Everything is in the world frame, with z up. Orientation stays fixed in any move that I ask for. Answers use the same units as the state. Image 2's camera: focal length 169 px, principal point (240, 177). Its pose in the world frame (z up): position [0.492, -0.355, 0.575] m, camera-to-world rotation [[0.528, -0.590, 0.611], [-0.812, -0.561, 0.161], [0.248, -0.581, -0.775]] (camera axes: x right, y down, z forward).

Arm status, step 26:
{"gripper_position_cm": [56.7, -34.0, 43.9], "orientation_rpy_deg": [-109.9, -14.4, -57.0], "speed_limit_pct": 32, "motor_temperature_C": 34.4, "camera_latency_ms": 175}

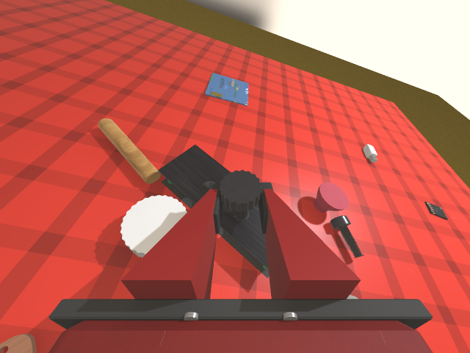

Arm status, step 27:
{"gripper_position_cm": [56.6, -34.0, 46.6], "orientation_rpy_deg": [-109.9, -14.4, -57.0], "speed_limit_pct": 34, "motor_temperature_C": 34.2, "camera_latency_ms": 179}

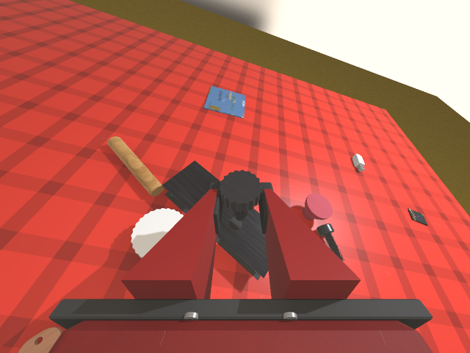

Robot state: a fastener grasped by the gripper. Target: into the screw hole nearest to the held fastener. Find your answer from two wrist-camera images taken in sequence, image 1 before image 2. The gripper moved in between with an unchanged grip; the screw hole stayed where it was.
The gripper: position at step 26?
[56.7, -34.0, 43.9]
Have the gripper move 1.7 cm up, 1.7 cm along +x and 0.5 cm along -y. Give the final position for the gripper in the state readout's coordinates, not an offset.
[58.3, -34.5, 48.3]
